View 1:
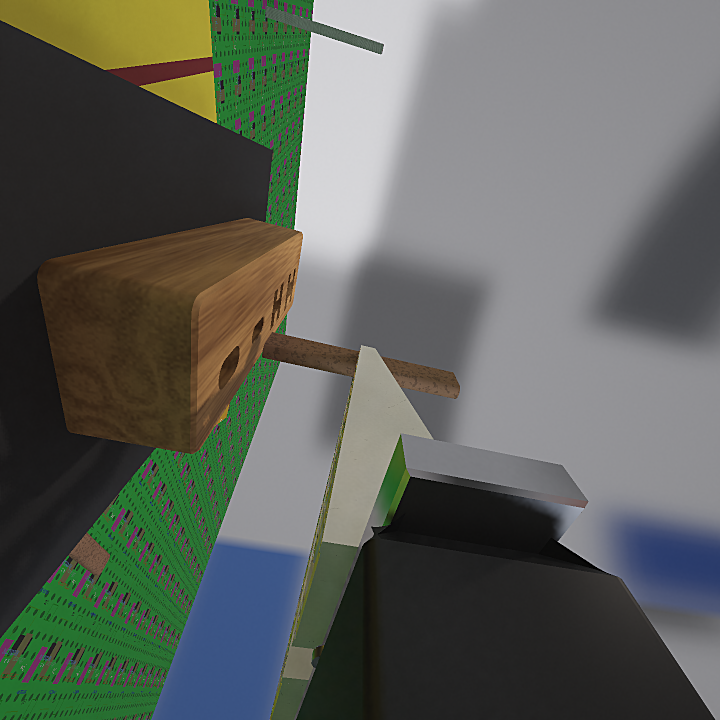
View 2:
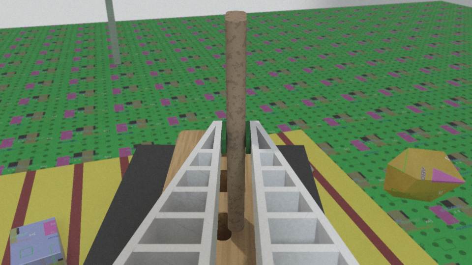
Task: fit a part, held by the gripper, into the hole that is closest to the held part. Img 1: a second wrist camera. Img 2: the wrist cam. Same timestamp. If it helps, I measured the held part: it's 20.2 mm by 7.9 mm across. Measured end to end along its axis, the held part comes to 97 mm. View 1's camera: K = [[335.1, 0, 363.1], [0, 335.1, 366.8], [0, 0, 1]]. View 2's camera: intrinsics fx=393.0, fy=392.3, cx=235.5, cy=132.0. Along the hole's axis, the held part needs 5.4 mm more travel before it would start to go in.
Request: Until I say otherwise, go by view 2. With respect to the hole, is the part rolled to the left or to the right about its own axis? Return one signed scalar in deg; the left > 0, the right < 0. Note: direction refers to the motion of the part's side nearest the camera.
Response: 0

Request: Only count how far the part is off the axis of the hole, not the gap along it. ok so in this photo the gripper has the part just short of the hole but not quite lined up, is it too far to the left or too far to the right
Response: too far to the right

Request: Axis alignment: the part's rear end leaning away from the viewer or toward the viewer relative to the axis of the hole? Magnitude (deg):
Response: 0°
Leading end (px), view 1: (267, 344)
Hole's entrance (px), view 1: (258, 329)
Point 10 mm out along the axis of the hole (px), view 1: (279, 334)
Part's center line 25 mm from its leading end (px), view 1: (317, 355)
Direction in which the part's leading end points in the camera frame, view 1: [-0.97, -0.21, -0.11]
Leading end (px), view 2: (236, 218)
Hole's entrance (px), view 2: (223, 225)
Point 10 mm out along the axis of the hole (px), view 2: (222, 209)
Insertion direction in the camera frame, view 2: [0.00, 0.89, 0.47]
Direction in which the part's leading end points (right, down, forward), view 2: [0.00, 0.88, 0.47]
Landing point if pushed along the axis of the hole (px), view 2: (236, 226)
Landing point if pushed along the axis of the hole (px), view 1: (256, 342)

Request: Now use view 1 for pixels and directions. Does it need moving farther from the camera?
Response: No.
